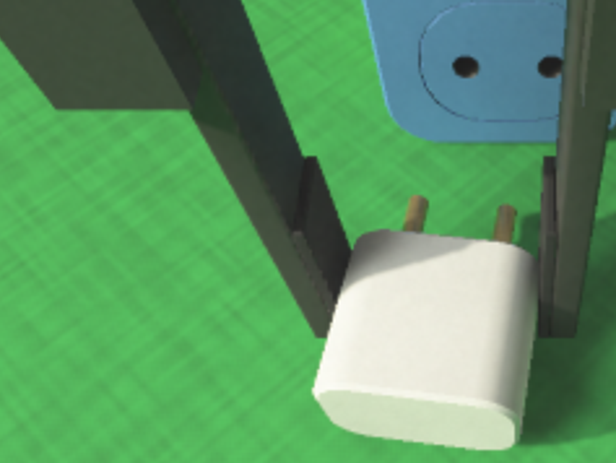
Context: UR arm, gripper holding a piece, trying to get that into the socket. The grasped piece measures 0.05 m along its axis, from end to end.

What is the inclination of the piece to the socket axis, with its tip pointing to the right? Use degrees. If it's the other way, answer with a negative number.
7

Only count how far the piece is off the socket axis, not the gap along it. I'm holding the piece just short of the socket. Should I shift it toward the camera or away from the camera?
I should shift it toward the camera.

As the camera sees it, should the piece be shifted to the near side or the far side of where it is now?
the near side
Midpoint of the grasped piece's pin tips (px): [463, 204]
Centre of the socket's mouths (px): [508, 67]
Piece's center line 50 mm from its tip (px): [419, 419]
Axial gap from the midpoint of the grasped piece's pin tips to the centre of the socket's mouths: 32.1 mm
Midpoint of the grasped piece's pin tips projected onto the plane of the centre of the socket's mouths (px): [467, 94]
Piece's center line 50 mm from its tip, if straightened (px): [454, 422]
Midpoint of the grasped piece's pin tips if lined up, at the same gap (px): [507, 179]
